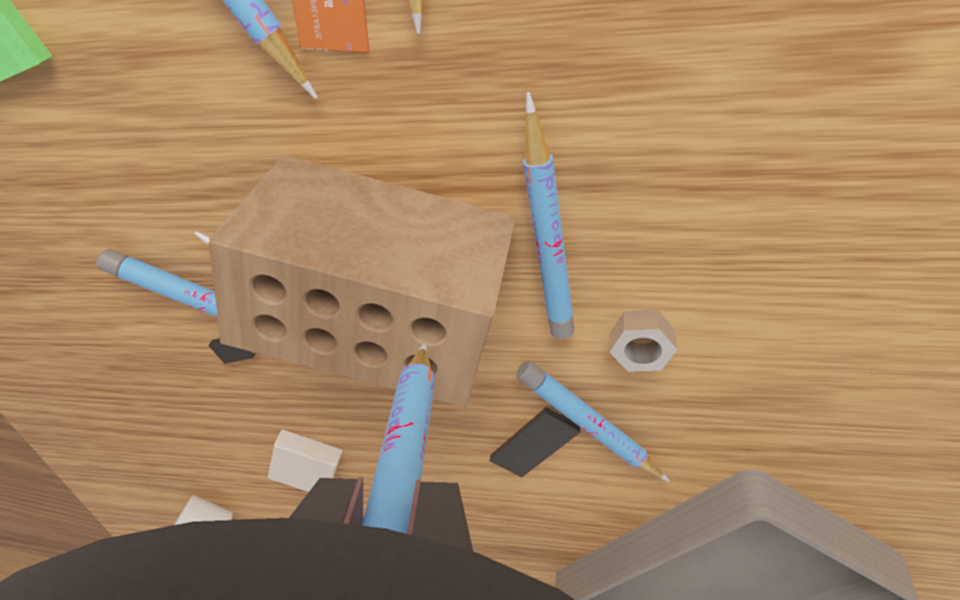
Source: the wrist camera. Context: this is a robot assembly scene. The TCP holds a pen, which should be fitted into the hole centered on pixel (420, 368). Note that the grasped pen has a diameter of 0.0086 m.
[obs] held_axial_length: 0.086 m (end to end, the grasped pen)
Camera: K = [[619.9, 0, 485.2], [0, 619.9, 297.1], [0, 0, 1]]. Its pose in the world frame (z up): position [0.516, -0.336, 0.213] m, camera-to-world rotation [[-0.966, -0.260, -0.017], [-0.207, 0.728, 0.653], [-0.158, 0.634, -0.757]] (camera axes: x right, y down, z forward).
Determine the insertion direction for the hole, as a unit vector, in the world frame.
[0.00, 0.00, -1.00]
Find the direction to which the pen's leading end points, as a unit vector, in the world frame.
[0.09, 0.36, -0.93]
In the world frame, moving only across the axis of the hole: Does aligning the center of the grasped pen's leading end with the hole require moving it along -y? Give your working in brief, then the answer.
Move right ≈ 1.1 mm, along [-1.00, 0.08, 0.00]
Move to the far side ≈ 11.0 mm, along [0.08, 1.00, 0.00]
y: 1.1 × 0.08 + 11.0 × 1.0 = 11.1 mm
So: no
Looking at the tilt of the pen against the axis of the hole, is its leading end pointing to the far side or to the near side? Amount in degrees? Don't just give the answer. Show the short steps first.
If it were straight, the pen would be seen about 47° from end-on
It's seen about 26° from end-on
Its back end leans 47 - 26 = 21° to the near side, so its leading end points to the far side
So: far side, 21 degrees
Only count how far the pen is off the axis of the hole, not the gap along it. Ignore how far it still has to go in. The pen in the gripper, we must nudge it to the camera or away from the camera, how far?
Away from the camera, 11.0 mm.
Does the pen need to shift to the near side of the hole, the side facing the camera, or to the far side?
far
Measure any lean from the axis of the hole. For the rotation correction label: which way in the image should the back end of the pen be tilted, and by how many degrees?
Left, 3°
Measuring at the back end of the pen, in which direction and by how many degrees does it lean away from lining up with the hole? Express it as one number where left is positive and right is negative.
-3°
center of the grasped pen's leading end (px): (424,345)
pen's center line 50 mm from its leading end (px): (402,454)
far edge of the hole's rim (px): (417,378)
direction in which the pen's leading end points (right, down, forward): [-0.01, -0.35, 0.94]
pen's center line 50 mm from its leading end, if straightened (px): (368,510)
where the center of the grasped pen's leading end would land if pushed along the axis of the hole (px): (425,341)
